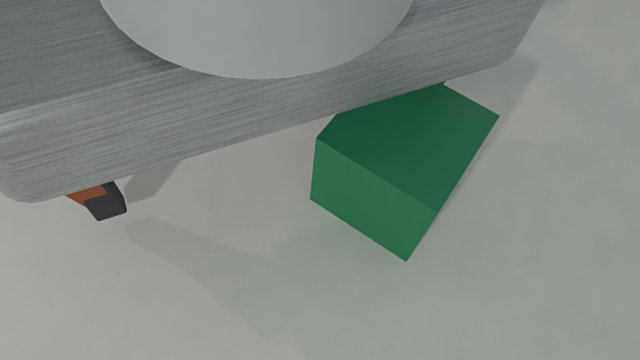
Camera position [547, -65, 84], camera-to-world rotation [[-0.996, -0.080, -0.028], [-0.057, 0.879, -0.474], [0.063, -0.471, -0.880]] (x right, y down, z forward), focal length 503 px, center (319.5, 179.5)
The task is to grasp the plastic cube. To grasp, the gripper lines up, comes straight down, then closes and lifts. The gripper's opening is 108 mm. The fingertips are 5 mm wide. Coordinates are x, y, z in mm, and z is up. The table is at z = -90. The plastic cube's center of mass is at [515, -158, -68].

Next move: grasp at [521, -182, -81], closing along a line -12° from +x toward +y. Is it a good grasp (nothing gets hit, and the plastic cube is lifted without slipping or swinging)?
No
